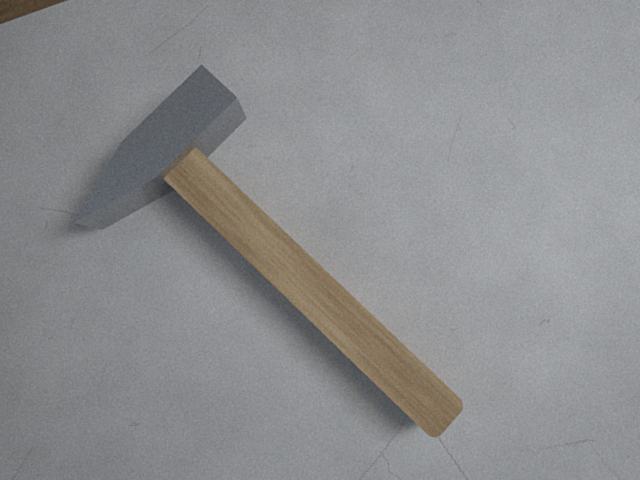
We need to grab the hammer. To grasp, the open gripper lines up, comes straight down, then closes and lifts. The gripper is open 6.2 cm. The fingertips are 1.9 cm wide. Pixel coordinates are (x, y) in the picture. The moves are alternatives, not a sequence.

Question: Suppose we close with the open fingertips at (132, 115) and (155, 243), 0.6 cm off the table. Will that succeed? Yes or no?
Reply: Yes

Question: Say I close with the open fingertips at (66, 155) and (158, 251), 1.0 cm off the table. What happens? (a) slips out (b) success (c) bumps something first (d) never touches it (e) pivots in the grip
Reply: b

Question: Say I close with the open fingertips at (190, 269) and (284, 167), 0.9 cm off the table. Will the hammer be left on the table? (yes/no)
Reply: no

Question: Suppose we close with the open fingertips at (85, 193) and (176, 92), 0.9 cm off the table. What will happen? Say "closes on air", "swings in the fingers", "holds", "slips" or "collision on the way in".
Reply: collision on the way in

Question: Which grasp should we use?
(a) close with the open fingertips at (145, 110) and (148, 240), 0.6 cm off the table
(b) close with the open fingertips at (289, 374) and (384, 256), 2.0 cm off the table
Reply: (a)

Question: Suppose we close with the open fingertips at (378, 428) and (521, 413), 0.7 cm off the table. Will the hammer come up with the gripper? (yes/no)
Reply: no

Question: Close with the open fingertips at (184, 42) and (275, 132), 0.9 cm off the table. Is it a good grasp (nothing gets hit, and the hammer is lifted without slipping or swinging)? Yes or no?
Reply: Yes

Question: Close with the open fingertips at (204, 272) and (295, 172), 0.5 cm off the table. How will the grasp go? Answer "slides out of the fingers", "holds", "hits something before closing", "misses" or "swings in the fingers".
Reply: holds
